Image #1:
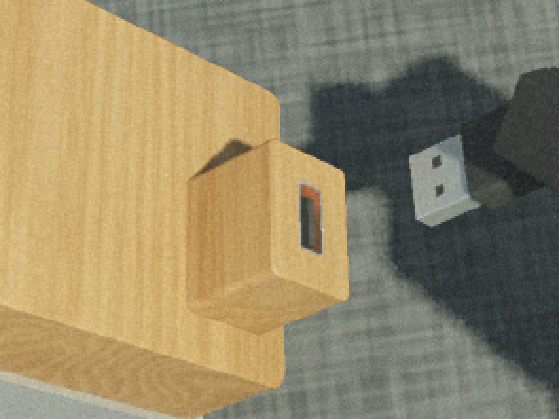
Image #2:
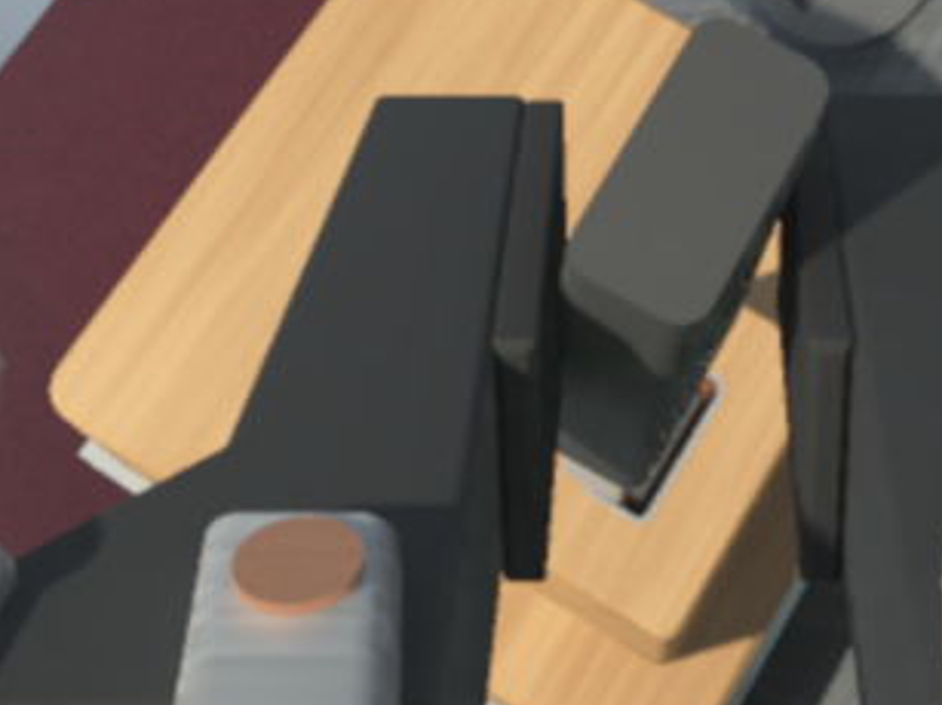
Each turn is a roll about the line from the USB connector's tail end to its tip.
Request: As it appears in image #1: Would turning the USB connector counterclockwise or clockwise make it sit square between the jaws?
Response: counterclockwise
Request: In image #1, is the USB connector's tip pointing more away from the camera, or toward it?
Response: away
